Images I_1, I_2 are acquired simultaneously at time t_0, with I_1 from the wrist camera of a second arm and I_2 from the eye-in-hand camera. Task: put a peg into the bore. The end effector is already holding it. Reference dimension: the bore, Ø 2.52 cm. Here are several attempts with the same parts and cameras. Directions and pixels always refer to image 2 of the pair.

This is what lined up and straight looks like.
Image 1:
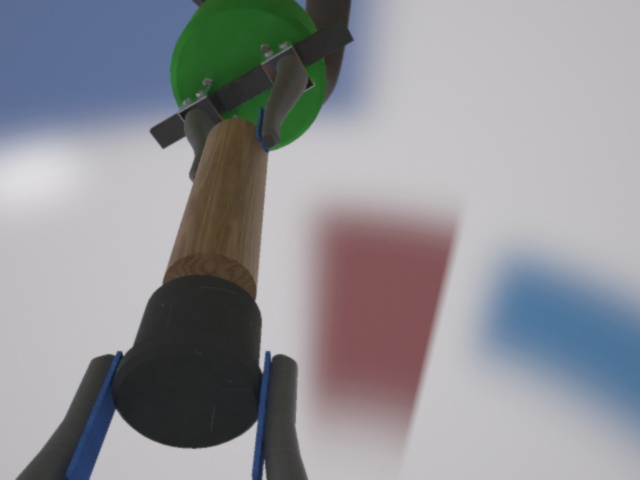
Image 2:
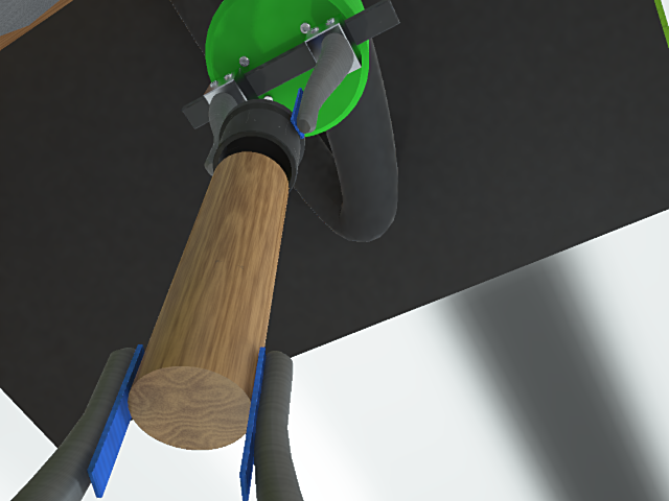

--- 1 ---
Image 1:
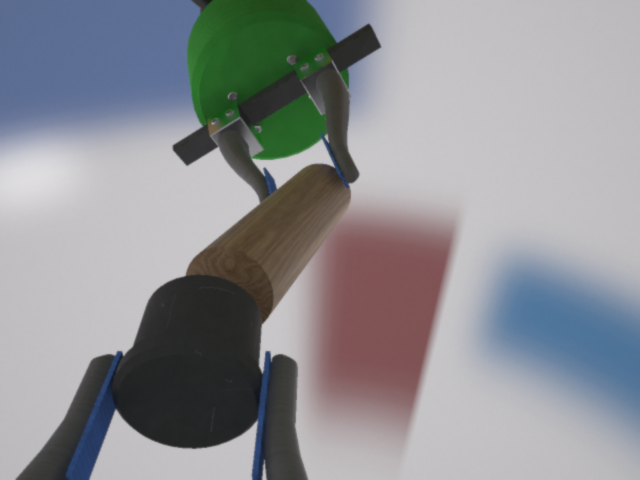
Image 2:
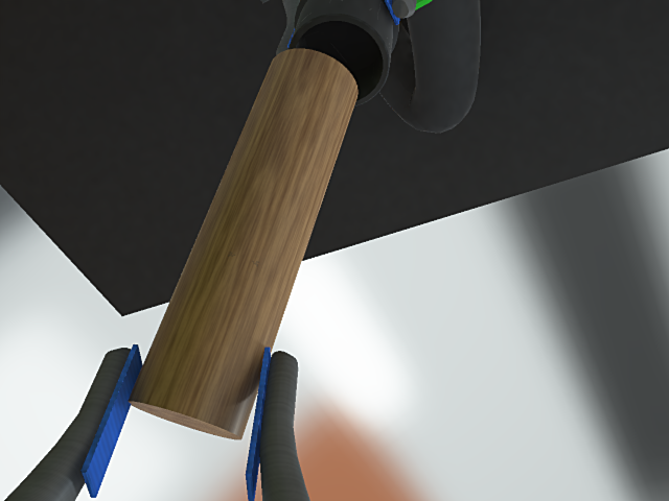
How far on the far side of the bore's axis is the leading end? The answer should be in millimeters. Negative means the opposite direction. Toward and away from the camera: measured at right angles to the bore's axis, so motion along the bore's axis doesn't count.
+2
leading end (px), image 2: (313, 82)
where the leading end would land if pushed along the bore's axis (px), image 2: (318, 66)
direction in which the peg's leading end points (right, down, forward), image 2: [0.27, -0.87, 0.40]

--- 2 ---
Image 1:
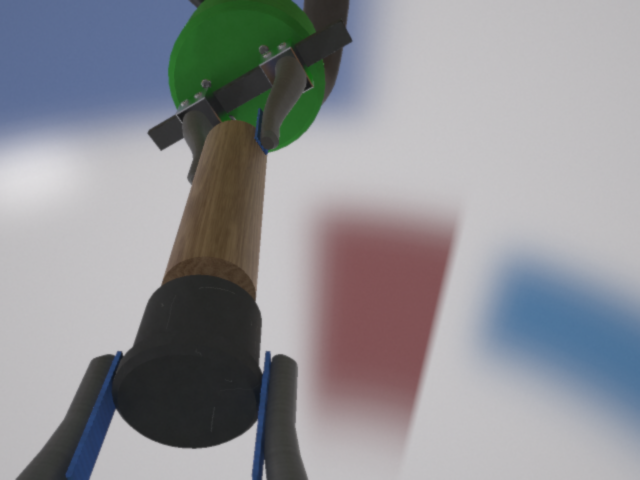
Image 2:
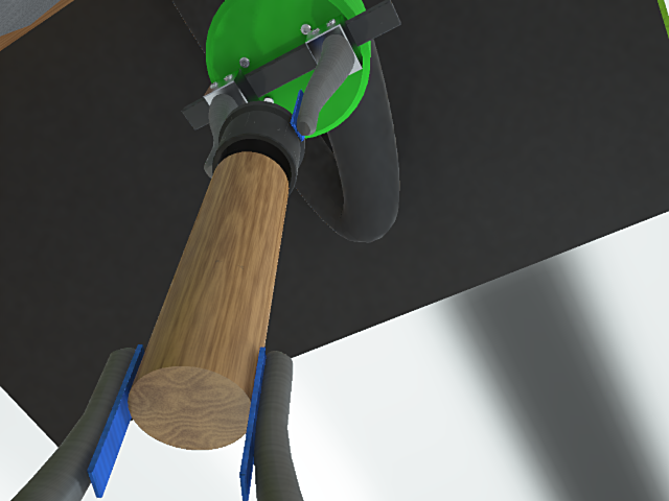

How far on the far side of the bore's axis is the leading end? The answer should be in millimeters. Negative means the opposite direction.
0
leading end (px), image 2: (250, 186)
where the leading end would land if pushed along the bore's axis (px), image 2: (254, 172)
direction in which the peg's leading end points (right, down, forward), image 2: [0.01, -0.57, 0.82]

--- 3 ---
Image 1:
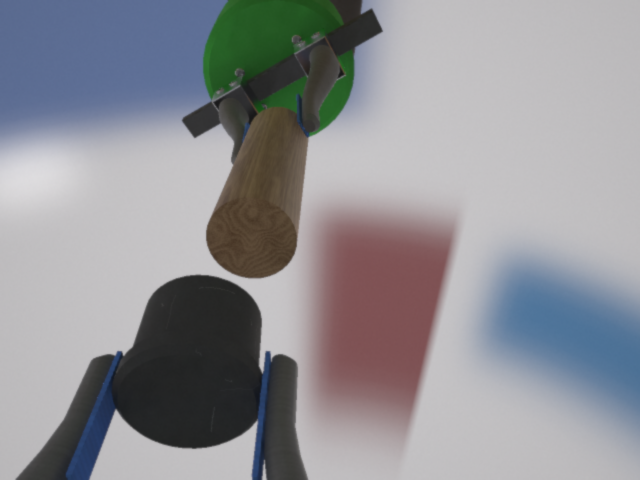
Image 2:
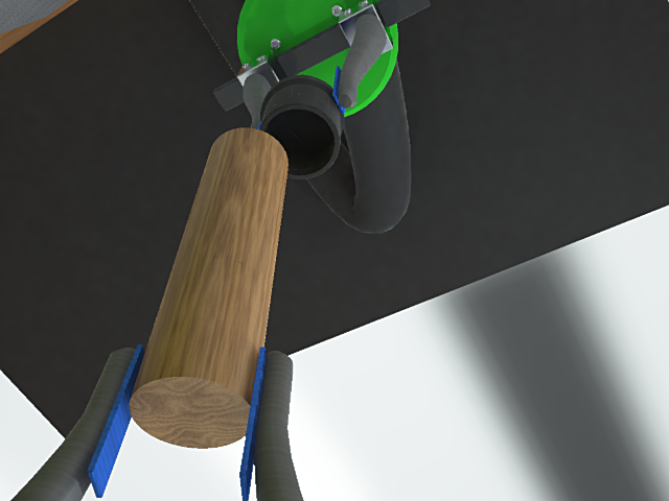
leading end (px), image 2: (249, 162)
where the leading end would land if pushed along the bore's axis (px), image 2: (257, 134)
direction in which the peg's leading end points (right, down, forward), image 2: [0.02, -0.65, 0.76]
